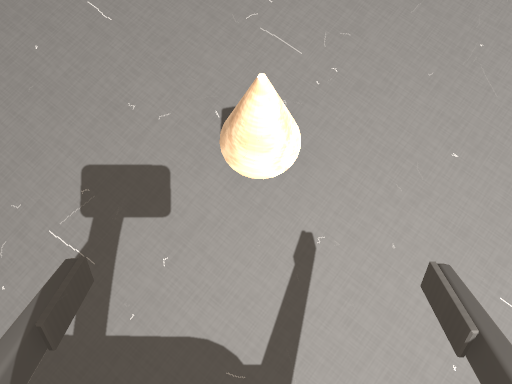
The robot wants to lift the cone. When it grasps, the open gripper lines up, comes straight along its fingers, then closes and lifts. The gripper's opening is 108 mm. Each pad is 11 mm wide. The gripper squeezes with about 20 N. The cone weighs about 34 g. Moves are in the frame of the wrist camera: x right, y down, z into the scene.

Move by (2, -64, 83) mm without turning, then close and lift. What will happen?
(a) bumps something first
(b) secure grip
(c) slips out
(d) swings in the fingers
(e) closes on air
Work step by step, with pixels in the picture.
Open fingertips: (165, 123) and (354, 126)
Their height above the table: 25 mm
Way in: clear.
The fingers overlap it by 20 mm from their tips.
Width at the pads: 35 mm
Once gripped, the pads press on it about 25° from head-on.
Weight: about 34 g
Center of mass: (260, 127)
The pads can hold that.
Answer: b

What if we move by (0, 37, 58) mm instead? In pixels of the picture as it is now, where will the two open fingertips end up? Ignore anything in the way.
(148, 316) and (365, 319)

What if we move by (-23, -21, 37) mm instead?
(79, 200) and (328, 203)
